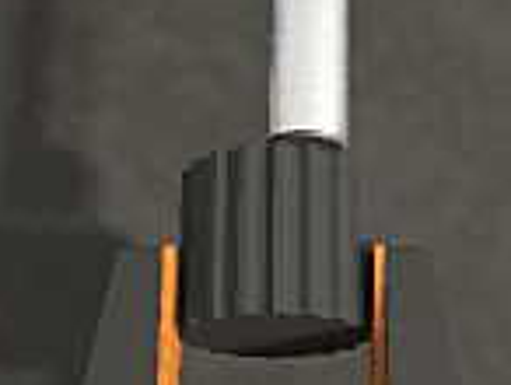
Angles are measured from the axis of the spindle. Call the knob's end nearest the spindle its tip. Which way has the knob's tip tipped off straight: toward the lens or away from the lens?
Away from the lens, by 4°.
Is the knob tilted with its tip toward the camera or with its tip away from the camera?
It's tilted 4° with its tip away from the camera.
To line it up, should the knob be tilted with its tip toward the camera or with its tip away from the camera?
Tilt it 4° with its tip toward the camera.
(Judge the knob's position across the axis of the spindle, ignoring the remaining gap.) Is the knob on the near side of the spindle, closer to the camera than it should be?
No
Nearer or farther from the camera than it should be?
farther
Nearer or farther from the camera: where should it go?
nearer
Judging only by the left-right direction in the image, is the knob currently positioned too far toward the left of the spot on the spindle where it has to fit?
Yes
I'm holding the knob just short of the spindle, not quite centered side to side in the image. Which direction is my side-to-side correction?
Rightward.
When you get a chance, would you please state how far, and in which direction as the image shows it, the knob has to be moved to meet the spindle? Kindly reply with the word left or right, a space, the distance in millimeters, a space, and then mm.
right 3.4 mm
